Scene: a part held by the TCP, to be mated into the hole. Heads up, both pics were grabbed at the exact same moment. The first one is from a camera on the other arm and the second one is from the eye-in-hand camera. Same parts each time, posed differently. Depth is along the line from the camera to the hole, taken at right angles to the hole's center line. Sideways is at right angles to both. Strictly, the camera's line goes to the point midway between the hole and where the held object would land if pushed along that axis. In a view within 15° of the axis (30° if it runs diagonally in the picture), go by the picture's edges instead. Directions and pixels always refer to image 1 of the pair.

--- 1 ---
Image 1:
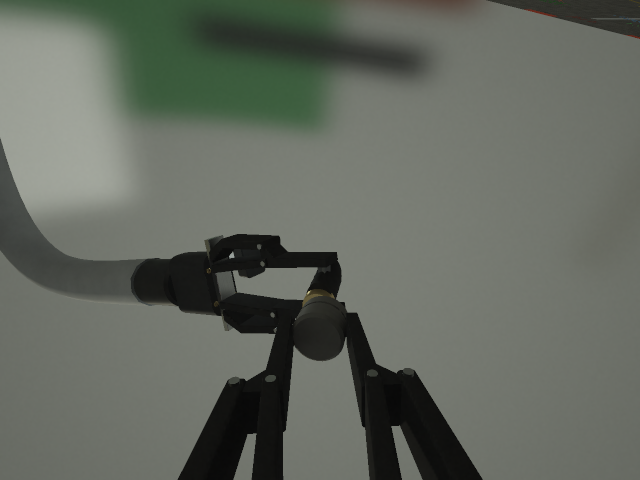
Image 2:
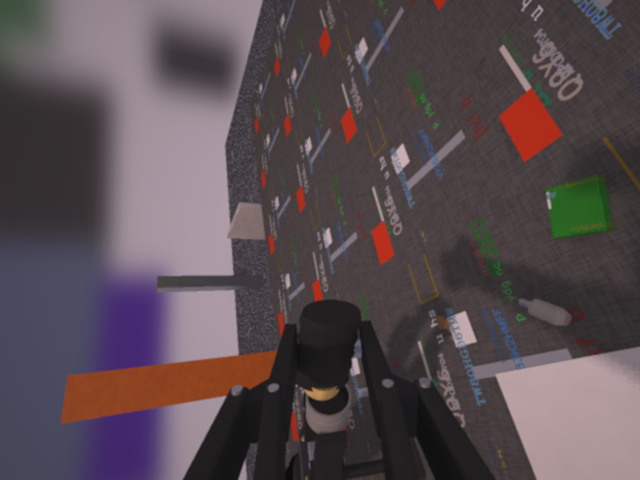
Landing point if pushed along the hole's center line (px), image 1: (307, 327)
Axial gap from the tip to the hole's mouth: 29.2 mm

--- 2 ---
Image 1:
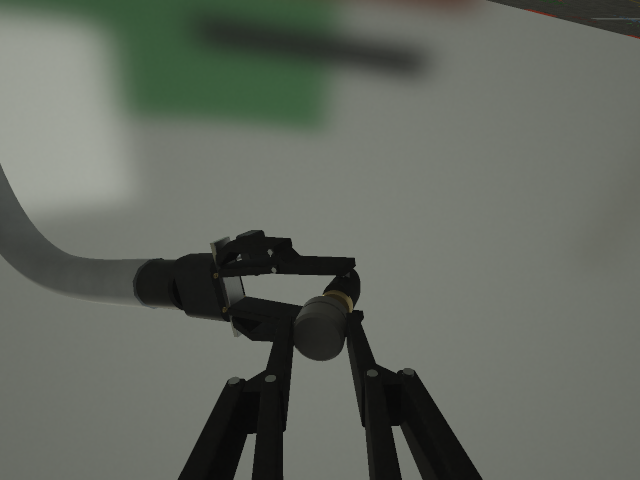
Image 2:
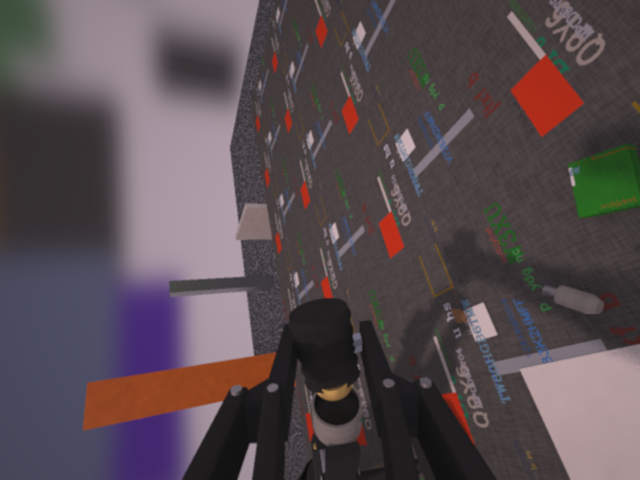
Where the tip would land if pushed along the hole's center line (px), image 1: (329, 320)
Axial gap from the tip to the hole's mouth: 13.9 mm

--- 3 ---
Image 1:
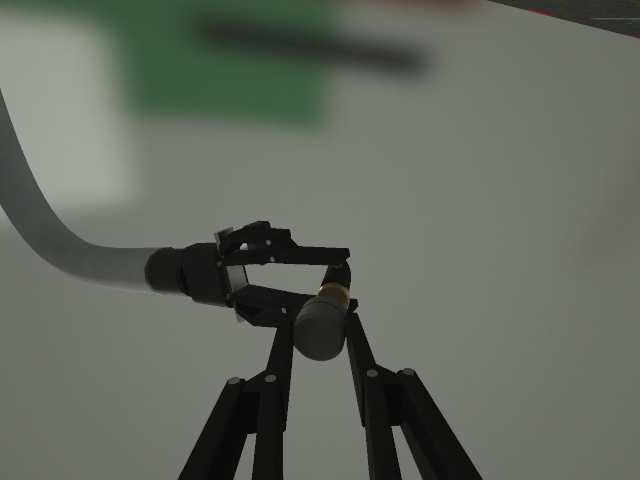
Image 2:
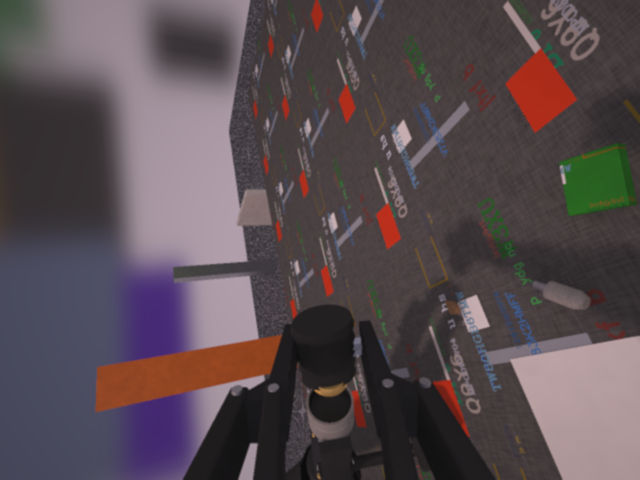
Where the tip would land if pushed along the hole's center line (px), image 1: (326, 317)
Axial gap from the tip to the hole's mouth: 22.4 mm

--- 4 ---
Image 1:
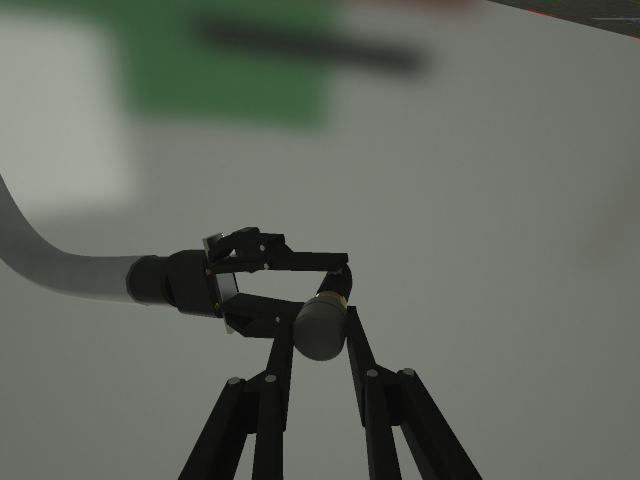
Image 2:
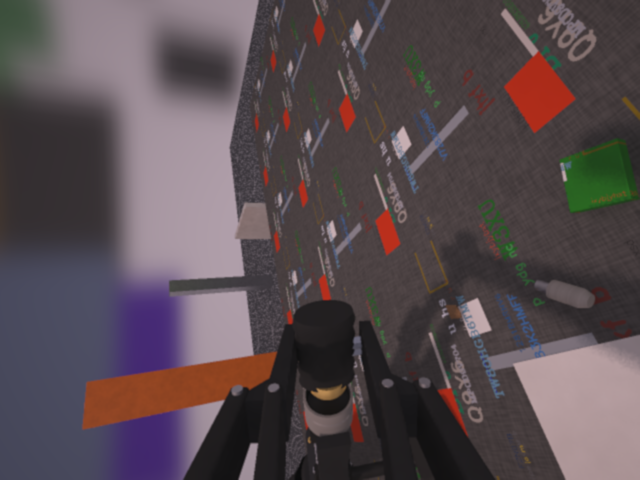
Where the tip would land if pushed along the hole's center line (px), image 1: (324, 318)
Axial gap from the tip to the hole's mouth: 10.2 mm

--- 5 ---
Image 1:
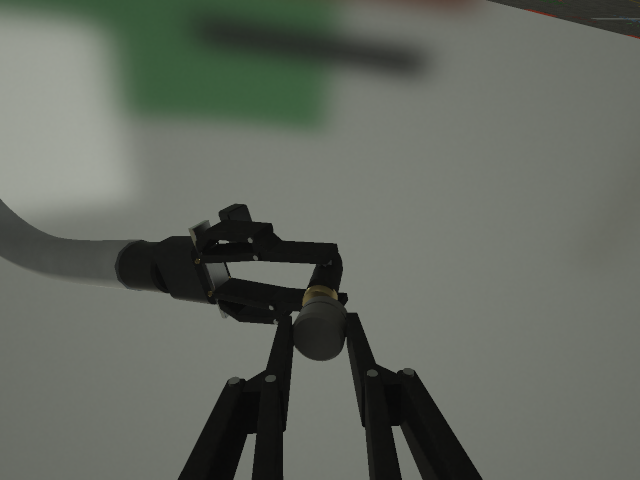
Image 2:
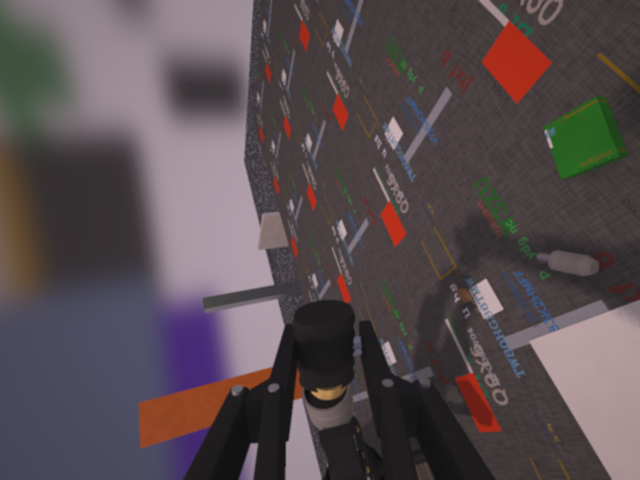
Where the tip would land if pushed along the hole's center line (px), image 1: (314, 314)
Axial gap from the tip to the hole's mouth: 12.8 mm

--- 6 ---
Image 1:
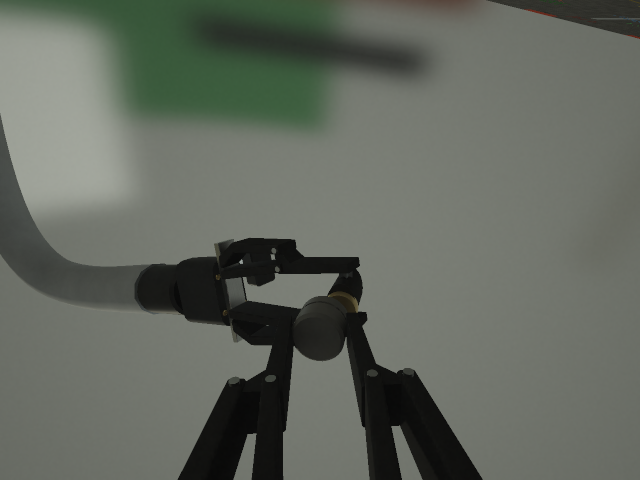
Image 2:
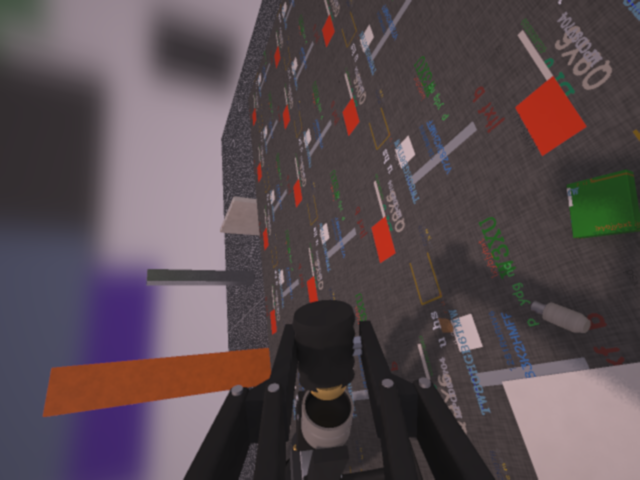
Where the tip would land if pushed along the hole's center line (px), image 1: (336, 319)
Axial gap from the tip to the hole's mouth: 9.8 mm
